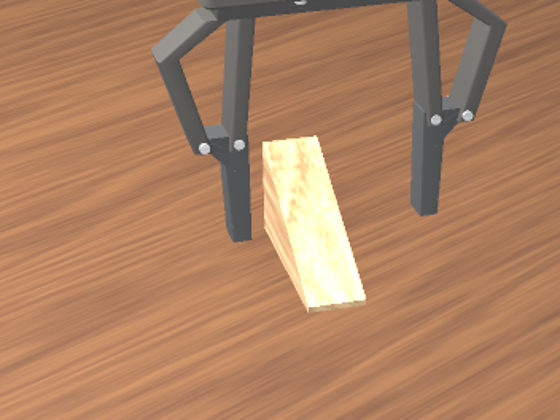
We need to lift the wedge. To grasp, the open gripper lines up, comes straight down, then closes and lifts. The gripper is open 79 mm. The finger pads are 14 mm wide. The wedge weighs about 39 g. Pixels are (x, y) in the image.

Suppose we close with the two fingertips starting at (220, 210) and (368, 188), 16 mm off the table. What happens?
It's held firmly, and lifts cleanly.
